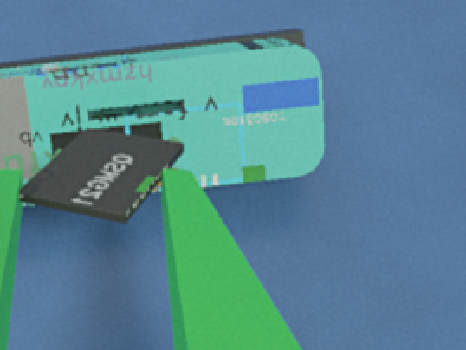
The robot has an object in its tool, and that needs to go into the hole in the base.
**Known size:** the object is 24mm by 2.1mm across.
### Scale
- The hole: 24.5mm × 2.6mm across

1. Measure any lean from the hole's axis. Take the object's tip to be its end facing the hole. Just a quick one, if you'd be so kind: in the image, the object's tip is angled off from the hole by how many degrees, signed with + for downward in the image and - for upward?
-14°
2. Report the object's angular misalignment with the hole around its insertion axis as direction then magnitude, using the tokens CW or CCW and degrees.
CW 7
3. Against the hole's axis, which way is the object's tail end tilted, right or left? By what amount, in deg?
left, 25°
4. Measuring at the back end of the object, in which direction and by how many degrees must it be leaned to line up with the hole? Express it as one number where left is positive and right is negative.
-25°
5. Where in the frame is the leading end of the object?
[134, 138]
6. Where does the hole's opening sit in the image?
[135, 110]
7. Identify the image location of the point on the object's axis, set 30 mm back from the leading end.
[73, 203]
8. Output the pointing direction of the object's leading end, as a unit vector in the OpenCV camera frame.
[0.44, -0.47, 0.77]
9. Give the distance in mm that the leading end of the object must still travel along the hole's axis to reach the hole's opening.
Hard to tell when looking along the axis: probably 32 to 55 mm. A side view would settle it.
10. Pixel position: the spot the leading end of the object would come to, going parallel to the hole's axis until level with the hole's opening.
[130, 110]
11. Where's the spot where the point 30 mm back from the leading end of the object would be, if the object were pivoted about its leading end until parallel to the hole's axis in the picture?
[140, 172]
